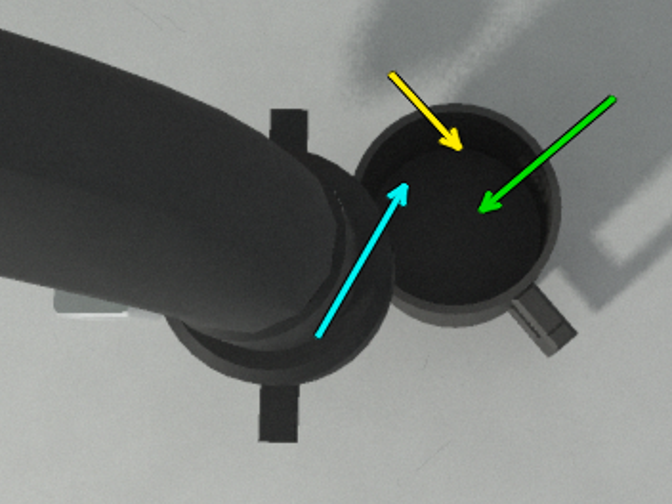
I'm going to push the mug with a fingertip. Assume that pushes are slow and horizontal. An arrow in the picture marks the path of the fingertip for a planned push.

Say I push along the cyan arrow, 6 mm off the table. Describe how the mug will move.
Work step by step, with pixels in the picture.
The push goes from [318, 335] to [404, 186].
In the picture, it goes mostly up.
The center of mass is at [463, 234]. Projected to the push's height, it's at [462, 242].
The push's line passes left of the center of mass.
Pushing up, left of the center of mass, turns it clockwise.
Answer: It slides, and turns clockwise by about 55° (seen from above).
